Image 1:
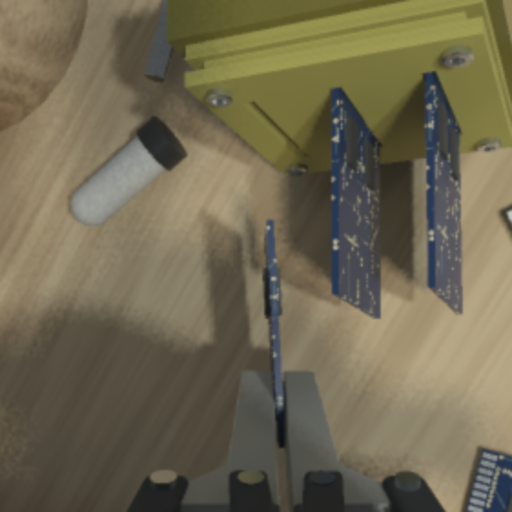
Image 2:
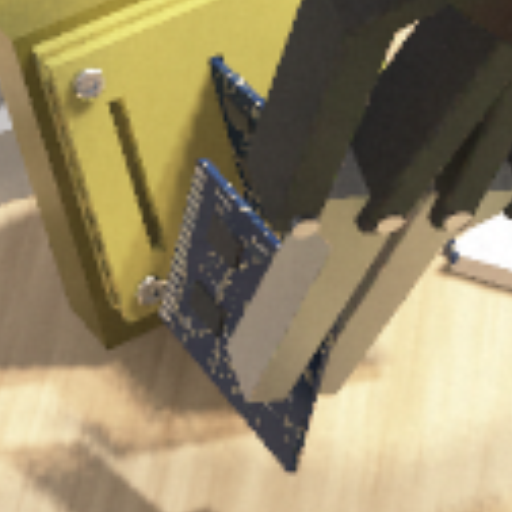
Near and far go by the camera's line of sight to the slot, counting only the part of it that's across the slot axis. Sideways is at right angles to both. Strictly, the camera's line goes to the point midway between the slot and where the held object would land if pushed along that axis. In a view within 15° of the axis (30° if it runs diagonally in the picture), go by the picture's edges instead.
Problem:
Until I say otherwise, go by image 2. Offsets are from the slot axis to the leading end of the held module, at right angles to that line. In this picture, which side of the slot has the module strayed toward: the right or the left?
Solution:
It has strayed toward the left.

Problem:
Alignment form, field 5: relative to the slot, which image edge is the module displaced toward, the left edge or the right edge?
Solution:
Left edge

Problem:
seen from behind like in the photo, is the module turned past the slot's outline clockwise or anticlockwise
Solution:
clockwise

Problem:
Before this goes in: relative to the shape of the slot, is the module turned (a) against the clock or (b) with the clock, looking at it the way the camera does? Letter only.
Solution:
b

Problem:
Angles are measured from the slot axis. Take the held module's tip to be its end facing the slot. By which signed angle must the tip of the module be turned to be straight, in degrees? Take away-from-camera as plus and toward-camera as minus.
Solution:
+7°

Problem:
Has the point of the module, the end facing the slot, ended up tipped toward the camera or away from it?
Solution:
Toward the camera

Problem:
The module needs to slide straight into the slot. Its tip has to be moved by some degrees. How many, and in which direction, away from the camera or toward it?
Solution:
7 degrees, away from the camera.

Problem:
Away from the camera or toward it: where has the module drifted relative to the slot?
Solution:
Toward it

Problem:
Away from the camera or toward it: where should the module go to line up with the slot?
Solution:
Away from it
